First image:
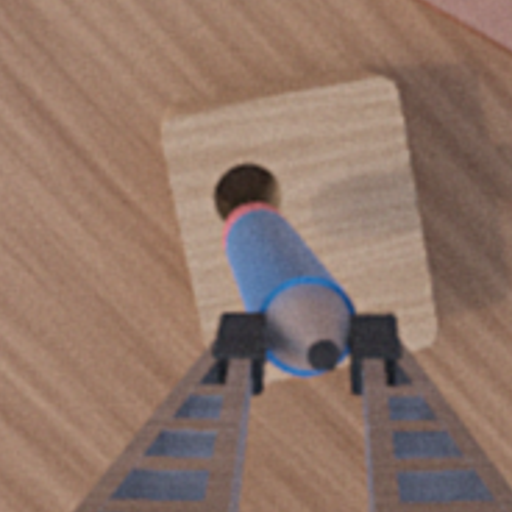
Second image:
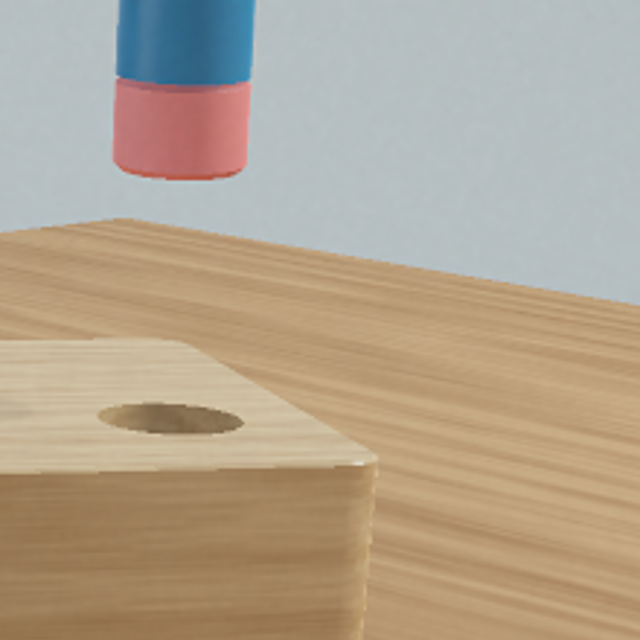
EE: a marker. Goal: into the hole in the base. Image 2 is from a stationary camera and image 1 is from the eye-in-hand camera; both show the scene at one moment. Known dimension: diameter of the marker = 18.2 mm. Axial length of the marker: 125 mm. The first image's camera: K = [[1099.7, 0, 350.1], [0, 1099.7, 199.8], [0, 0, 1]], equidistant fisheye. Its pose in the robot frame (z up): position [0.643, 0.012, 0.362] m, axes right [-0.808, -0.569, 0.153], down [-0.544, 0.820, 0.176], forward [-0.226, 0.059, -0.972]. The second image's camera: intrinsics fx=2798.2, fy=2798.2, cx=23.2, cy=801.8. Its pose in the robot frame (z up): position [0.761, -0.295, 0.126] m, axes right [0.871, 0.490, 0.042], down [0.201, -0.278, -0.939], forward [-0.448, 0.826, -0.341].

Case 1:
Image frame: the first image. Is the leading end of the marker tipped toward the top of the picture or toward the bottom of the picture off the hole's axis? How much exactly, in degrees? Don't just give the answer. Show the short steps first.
Leading end at (256, 237)
50 mm back along its center line: (276, 273)
If it were straight, that would be at (272, 284)
The difference has a component of 11.2 px toward the top of the picture
At about 4.42 px/mm, that's 11.2 / 4.42 = 2.5 mm
Its tail end leans asin(2.5 / 50) = 3° that way, so its leading end points toward the bottom of the picture
Answer: Down, 3°

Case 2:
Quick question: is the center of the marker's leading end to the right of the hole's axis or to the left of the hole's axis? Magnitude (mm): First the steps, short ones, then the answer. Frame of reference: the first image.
Leading end at (256, 237), hole at (247, 197)
Gap along the axis ≈ 33.2 mm
Pushed straight in, it lands at (248, 213)
Its miss has a component of 0.3 px to the right
Scale that way ≈ 3.41 px/mm
Offset = 0.3 / 3.41 = 0.1 mm
Answer: Right, 0.1 mm

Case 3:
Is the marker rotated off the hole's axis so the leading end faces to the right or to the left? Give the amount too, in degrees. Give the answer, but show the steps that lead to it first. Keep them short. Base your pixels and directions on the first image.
Leading end at (256, 237)
50 mm back along its center line: (276, 273)
If it were straight, that would be at (272, 284)
The difference has a component of 4.8 px to the right
At about 4.55 px/mm, that's 4.8 / 4.55 = 1.1 mm
Its tail end leans asin(1.1 / 50) = 1° that way, so its leading end points to the left
Answer: Left, 1°

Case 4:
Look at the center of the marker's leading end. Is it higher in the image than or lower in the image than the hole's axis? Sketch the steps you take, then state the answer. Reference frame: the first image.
Leading end at (256, 237), hole at (247, 197)
Gap along the axis ≈ 33.2 mm
Pushed straight in, it lands at (248, 213)
Its miss has a component of 16.1 px toward the bottom of the picture
Scale that way ≈ 3.36 px/mm
Offset = 16.1 / 3.36 = 4.8 mm
Answer: Lower
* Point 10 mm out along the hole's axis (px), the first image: (250, 203)
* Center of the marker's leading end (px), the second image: (178, 169)
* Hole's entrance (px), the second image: (170, 418)
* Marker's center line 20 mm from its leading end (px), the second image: (186, 17)
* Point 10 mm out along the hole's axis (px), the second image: (174, 346)
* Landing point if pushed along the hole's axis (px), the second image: (164, 411)

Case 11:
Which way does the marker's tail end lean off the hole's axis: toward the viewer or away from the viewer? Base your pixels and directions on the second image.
Toward

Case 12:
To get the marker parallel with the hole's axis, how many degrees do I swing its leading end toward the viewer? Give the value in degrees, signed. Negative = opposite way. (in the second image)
3
